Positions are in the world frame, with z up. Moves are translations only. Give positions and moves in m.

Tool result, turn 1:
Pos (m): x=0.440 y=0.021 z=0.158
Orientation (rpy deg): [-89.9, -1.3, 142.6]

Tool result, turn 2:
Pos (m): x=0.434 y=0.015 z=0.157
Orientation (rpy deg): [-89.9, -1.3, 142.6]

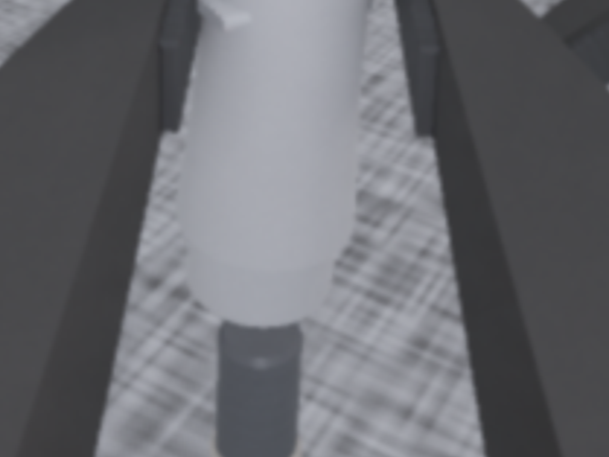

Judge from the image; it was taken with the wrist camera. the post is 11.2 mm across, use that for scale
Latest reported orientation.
[-89.9, -1.3, 142.6]
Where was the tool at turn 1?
x=0.440 y=0.021 z=0.158
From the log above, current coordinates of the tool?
x=0.434 y=0.015 z=0.157
